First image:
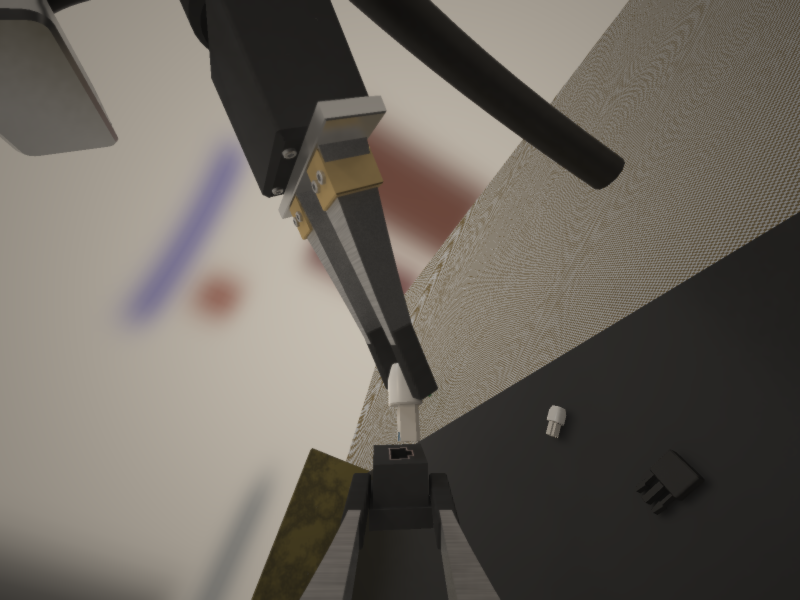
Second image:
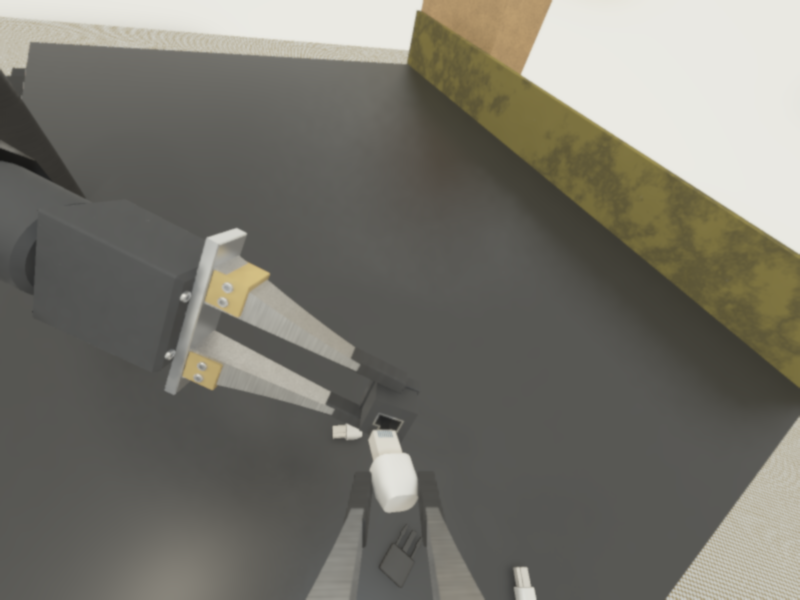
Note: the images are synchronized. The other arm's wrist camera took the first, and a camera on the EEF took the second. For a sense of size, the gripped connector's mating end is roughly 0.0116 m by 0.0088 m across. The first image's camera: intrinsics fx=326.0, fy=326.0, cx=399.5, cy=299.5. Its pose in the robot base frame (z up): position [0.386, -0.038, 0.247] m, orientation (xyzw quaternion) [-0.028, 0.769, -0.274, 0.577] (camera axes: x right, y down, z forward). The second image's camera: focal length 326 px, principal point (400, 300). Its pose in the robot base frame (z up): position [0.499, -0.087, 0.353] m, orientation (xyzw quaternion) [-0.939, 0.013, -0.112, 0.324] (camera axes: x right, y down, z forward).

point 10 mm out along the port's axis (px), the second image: (387, 438)
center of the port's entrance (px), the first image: (398, 453)
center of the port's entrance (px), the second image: (388, 422)
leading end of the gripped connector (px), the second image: (381, 434)
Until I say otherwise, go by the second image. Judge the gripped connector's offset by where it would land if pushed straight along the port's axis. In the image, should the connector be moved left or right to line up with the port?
Right
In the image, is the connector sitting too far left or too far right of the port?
Left
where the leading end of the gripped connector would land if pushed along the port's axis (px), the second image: (382, 426)
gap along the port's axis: 5 mm
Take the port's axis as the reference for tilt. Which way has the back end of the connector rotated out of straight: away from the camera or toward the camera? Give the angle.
Away from the camera, 6°
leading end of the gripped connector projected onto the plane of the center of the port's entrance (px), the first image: (407, 454)
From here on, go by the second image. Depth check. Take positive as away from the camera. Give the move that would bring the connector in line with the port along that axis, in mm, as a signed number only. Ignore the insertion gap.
-3
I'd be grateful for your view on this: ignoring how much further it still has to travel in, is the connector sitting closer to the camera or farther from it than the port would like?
farther
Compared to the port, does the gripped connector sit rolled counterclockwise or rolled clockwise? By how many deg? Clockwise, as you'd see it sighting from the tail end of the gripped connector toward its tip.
counterclockwise, 3°
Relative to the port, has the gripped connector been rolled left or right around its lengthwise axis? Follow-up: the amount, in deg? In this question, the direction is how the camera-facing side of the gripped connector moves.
left, 3°
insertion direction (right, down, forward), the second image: [0.00, -0.42, 0.91]
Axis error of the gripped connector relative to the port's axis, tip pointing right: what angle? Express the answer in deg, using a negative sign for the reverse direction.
-17
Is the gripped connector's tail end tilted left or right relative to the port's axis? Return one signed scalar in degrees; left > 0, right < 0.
-17
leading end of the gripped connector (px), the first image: (406, 441)
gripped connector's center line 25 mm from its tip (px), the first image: (404, 382)
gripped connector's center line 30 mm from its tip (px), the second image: (399, 496)
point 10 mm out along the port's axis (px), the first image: (398, 429)
